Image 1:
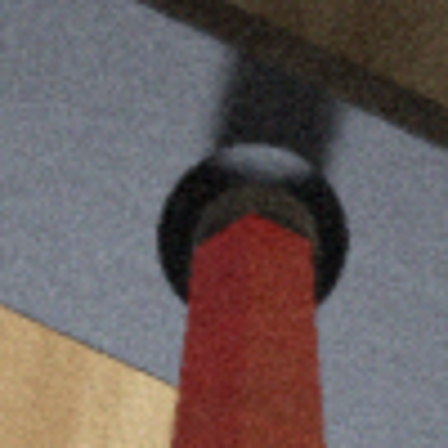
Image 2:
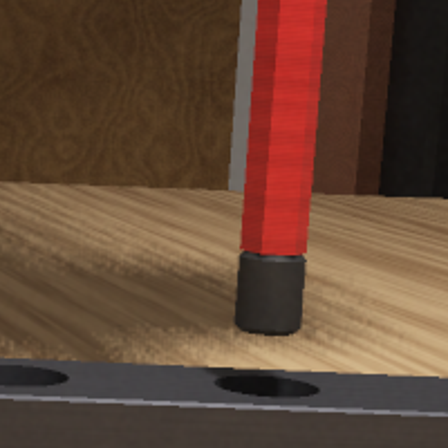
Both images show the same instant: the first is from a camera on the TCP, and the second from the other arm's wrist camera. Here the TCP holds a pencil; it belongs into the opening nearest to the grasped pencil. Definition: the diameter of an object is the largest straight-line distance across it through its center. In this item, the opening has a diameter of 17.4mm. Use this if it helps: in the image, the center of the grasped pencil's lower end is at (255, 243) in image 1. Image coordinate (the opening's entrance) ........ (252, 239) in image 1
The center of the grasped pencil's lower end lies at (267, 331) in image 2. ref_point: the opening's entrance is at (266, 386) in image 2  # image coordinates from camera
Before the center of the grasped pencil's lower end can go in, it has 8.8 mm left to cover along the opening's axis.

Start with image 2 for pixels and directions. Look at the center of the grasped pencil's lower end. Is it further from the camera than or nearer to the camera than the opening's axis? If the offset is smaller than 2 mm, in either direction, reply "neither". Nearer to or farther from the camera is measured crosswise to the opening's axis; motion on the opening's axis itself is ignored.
neither
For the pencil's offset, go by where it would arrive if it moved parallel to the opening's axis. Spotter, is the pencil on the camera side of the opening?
No
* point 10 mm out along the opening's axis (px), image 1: (252, 263)
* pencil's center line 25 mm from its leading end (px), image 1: (254, 310)
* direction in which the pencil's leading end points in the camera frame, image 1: [0.01, -0.22, 0.98]
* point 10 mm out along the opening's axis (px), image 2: (271, 325)
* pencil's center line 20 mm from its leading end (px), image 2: (276, 208)
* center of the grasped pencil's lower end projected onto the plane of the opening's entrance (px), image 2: (263, 384)
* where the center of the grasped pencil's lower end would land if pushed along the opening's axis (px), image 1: (256, 223)
